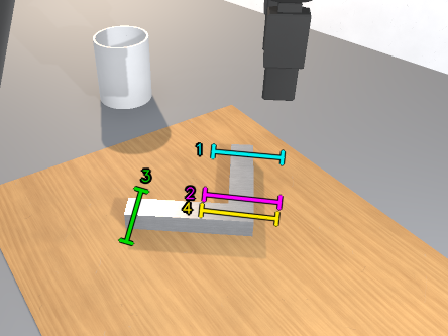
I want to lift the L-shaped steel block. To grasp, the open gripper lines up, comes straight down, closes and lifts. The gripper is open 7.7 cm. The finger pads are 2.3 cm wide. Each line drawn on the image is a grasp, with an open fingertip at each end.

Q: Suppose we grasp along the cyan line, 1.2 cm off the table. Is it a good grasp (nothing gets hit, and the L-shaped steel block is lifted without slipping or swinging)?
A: No
